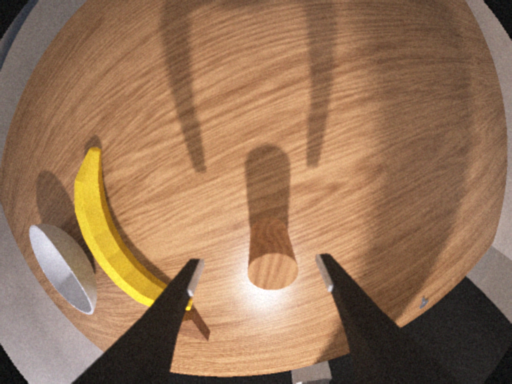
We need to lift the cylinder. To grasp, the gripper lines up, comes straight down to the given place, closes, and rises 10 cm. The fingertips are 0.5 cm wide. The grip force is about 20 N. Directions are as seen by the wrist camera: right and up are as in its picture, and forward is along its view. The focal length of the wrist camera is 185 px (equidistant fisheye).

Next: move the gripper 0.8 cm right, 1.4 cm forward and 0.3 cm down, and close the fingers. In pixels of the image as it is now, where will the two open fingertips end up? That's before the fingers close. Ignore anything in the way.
(222, 258) and (319, 253)

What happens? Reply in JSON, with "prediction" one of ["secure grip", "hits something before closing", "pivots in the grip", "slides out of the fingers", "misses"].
{"prediction": "secure grip"}
